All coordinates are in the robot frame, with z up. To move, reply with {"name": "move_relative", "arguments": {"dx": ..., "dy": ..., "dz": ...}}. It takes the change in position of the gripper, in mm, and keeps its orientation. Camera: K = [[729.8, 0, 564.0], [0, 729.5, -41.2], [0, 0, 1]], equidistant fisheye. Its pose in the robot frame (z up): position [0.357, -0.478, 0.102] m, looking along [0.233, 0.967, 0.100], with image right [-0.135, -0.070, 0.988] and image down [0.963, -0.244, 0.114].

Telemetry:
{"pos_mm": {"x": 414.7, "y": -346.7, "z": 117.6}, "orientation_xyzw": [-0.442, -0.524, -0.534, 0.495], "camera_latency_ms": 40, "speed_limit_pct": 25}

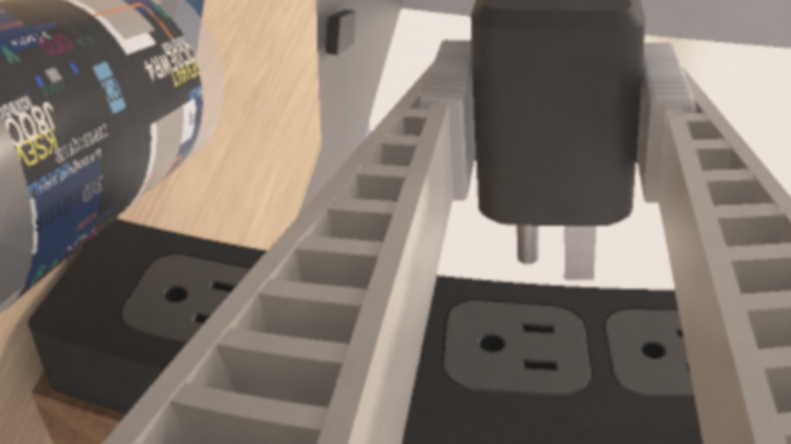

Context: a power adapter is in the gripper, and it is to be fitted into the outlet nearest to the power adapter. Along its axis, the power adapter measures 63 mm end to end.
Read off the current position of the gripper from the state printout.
{"x": 414.7, "y": -346.7, "z": 117.6}

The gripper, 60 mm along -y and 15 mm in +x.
{"name": "move_relative", "arguments": {"dx": 15.0, "dy": -60.0, "dz": 0.0}}

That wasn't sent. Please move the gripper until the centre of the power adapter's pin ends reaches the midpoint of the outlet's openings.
{"name": "move_relative", "arguments": {"dx": 25.1, "dy": -2.1, "dz": -5.7}}
